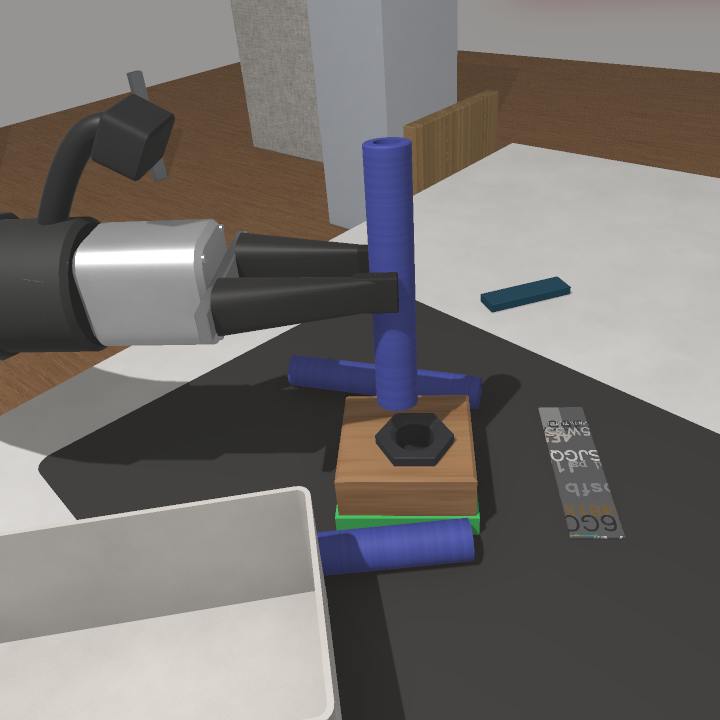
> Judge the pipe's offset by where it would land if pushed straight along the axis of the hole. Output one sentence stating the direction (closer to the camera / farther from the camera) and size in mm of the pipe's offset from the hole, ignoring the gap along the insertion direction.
The pipe is 4.4 mm farther from the camera.
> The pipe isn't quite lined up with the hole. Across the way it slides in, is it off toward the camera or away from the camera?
away
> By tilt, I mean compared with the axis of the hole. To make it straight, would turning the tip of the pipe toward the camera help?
No
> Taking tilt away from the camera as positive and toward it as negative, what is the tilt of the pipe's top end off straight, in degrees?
+6°
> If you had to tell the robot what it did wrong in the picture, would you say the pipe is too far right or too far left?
I'd say it's too far left.
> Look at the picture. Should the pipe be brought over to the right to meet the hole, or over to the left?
right
